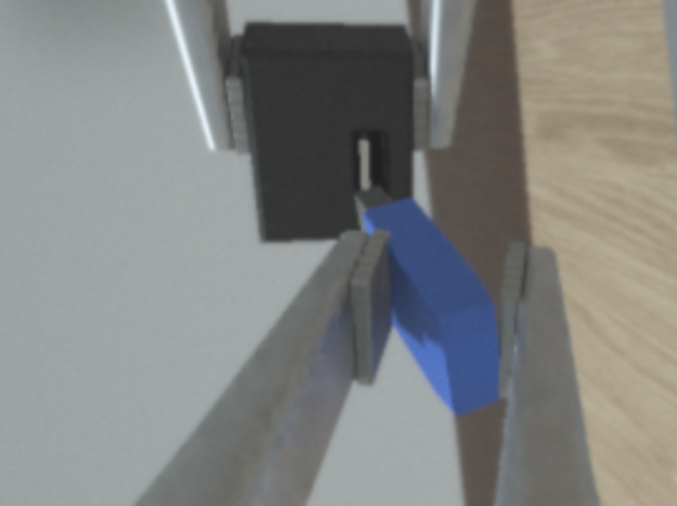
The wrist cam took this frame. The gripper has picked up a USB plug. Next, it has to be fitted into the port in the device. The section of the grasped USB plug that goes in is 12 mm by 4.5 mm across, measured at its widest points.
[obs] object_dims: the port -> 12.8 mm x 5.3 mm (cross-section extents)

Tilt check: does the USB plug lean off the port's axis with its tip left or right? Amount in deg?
Left, 15°
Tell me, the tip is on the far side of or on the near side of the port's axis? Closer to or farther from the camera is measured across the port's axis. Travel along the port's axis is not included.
Far side
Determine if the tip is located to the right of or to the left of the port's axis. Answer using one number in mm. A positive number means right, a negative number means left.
-0.5
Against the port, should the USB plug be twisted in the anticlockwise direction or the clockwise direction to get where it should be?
clockwise
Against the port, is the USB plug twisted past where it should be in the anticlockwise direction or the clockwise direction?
anticlockwise
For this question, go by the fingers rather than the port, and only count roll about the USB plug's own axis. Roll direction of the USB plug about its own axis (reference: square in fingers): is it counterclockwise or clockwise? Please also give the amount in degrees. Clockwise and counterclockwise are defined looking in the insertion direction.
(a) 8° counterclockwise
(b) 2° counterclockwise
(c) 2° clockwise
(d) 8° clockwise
a
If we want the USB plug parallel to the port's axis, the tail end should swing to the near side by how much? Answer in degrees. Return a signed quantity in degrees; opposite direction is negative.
1
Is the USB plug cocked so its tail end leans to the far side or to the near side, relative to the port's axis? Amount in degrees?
Far side, 1°
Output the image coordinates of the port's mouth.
(370, 167)
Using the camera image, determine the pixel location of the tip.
(372, 219)
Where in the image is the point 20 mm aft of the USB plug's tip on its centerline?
(414, 278)
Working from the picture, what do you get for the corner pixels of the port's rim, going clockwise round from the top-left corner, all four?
(353, 133), (384, 132), (386, 199), (356, 200)
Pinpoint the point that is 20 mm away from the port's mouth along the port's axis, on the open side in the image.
(376, 220)
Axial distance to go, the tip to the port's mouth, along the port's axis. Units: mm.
12.1 mm
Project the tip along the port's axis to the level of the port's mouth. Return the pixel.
(369, 188)
